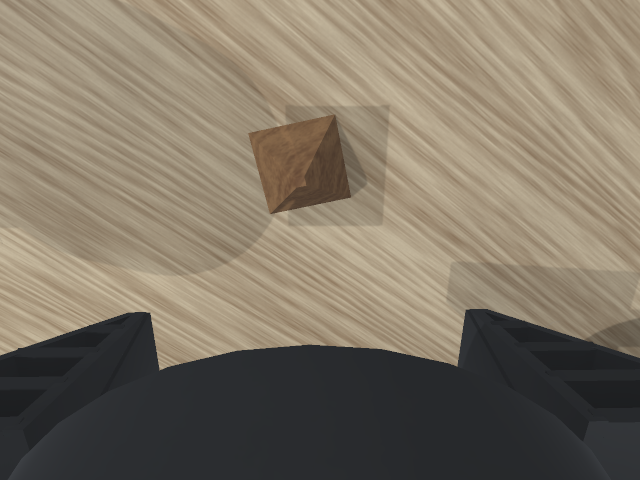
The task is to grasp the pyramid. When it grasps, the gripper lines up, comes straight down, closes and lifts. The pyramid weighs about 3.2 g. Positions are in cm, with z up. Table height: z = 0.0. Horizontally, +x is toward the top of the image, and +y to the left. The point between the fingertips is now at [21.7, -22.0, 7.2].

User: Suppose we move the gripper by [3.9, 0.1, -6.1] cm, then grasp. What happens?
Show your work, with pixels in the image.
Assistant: Open fingertips: [192, 107] and [412, 107]
Their height above the table: 1.1 cm
Way in: clear.
Between the pads: nothing. They close 0.6 cm to the side of it.
Answer: The fingers miss it, and close on air.
